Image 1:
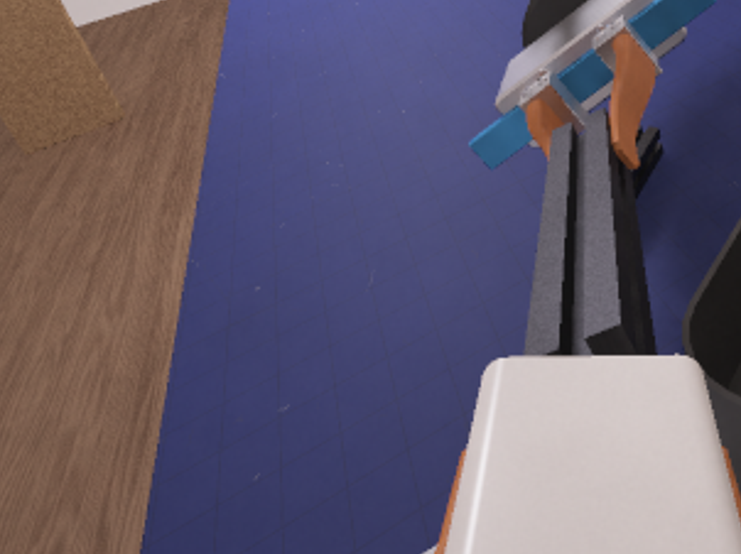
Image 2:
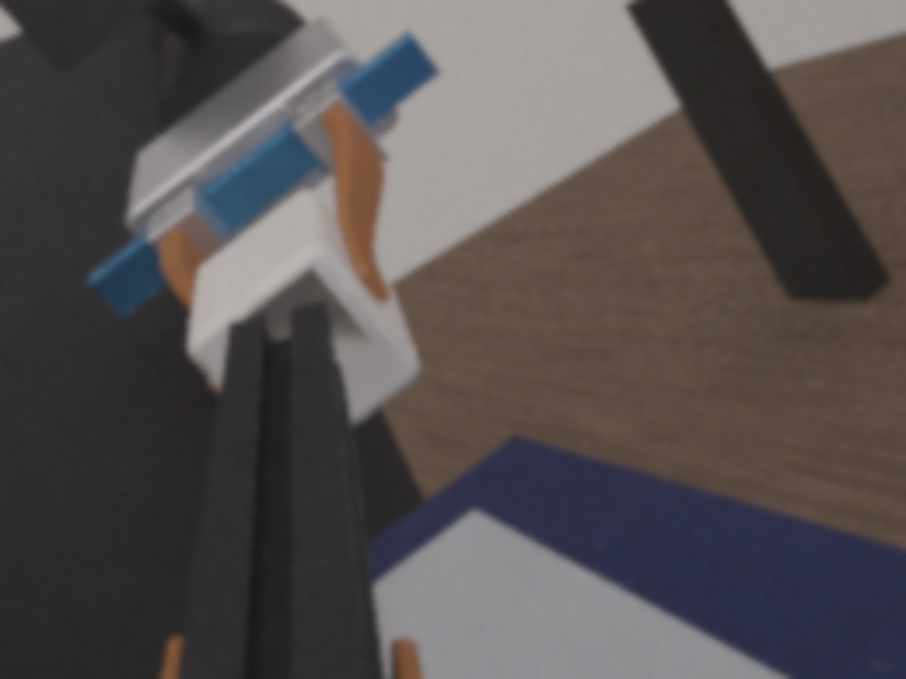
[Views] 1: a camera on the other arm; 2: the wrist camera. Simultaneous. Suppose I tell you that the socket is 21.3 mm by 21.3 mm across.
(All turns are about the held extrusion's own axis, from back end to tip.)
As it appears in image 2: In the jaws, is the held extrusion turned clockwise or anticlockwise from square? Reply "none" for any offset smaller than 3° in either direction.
Anticlockwise
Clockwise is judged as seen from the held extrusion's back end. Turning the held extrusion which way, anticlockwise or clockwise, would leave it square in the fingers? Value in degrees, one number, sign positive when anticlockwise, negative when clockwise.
-13
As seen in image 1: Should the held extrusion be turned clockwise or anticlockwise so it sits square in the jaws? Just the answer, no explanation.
Anticlockwise
